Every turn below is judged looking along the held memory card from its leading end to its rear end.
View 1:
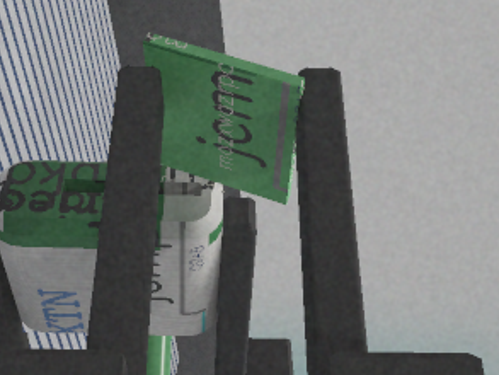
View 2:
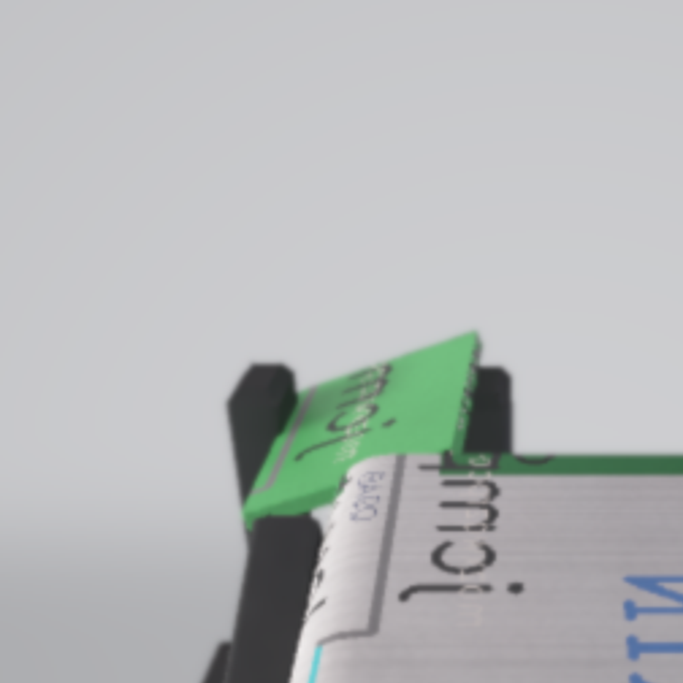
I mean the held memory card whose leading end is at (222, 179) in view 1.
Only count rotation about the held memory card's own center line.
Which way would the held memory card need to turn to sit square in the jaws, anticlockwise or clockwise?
Clockwise
